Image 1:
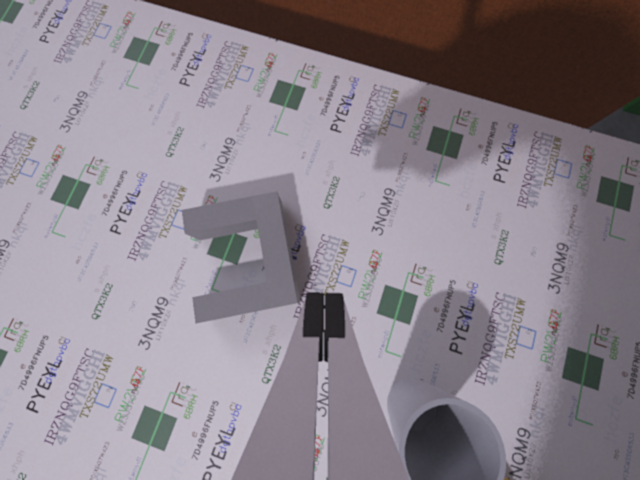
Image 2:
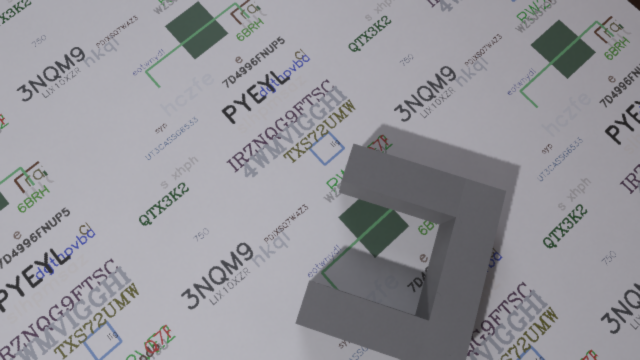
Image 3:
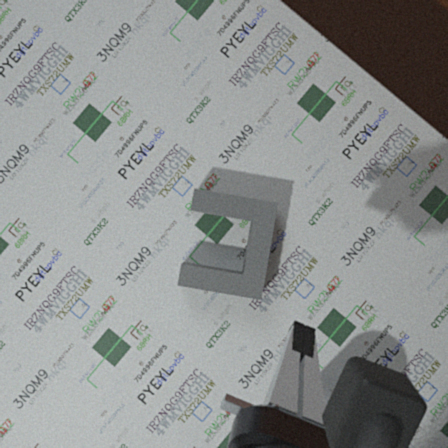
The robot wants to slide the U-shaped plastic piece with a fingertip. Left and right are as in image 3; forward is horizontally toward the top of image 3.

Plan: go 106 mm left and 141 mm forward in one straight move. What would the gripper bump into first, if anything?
Nothing
